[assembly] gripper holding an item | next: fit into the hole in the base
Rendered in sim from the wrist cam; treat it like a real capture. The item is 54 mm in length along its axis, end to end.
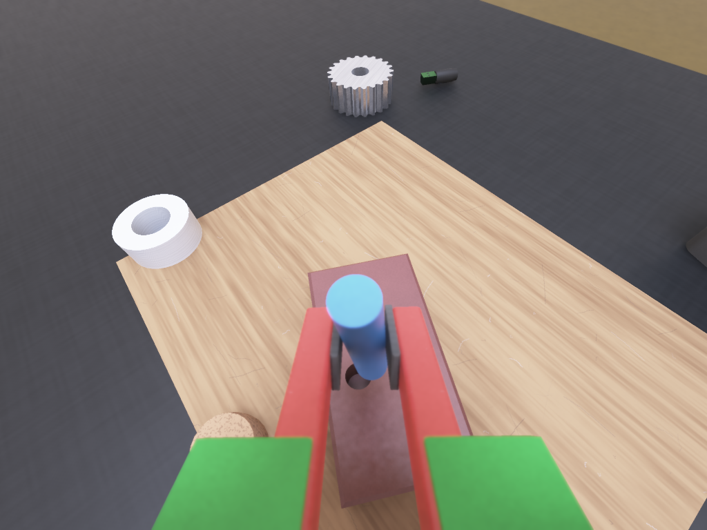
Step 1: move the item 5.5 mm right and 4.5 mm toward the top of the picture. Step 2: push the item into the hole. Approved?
Not yet. That move goes the wrong way. Tilt the item's tail end 3° right and 5° toward the top of the picture, pivoting on its tip. Shift the item 5.5 mm left and 4.5 mm toward the top of the picture. Then slide it straight in.
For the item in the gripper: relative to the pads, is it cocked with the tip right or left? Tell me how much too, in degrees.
right, 5°
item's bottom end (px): (371, 363)
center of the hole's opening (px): (358, 375)
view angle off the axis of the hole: 16°
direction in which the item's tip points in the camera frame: [0.10, 0.48, 0.87]
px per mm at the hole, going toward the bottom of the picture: 2.5
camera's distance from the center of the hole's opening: 14.4 cm
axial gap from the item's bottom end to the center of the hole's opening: 30.5 mm
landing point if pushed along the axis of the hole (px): (372, 387)
